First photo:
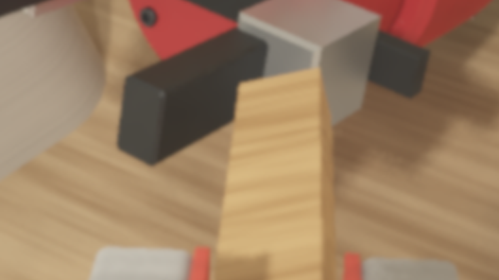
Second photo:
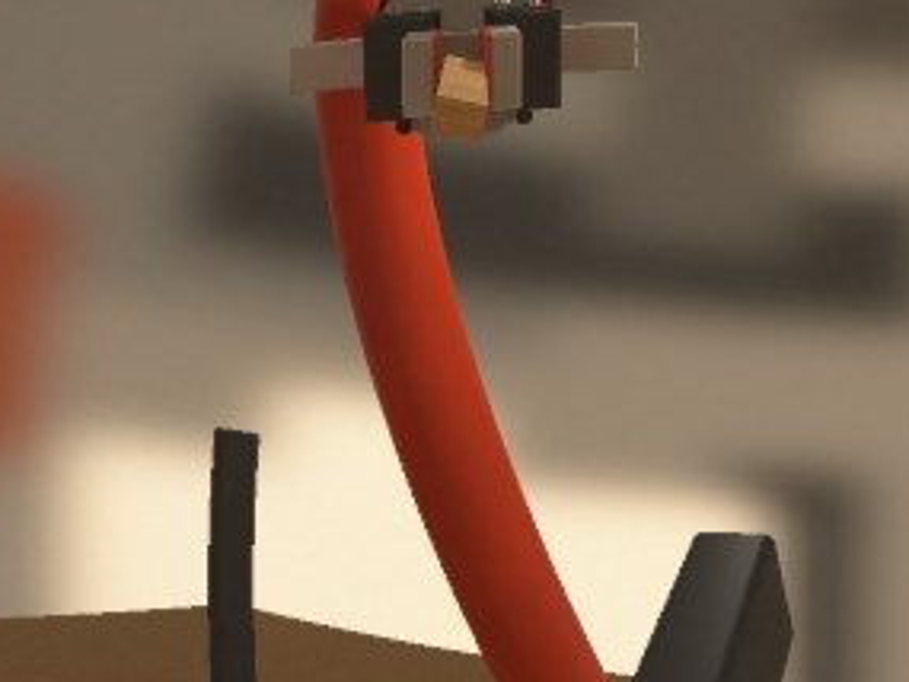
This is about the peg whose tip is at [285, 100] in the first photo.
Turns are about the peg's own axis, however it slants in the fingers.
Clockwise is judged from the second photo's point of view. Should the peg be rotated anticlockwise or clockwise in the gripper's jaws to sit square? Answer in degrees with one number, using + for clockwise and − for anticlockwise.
-16
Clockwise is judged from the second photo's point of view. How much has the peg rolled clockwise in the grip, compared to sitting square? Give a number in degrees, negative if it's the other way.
16
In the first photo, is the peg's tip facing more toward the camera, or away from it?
Away
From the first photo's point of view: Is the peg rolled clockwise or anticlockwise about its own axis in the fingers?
Anticlockwise
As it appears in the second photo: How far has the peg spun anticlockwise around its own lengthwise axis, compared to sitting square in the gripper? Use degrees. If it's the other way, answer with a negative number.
-16
